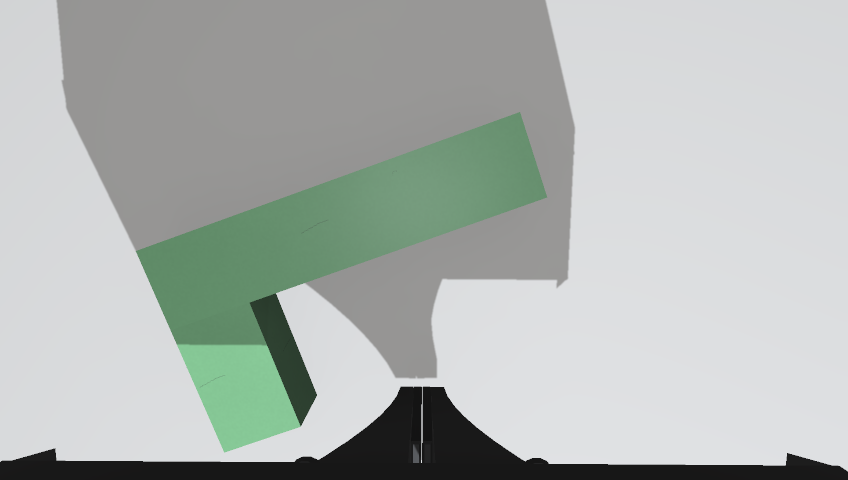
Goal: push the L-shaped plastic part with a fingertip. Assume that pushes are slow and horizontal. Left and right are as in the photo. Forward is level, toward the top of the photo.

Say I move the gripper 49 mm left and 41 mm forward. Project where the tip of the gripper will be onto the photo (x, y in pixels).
[239, 251]

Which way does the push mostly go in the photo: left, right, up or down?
left

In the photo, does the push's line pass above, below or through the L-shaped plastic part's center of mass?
Below it

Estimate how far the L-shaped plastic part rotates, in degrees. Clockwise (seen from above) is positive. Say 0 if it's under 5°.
20
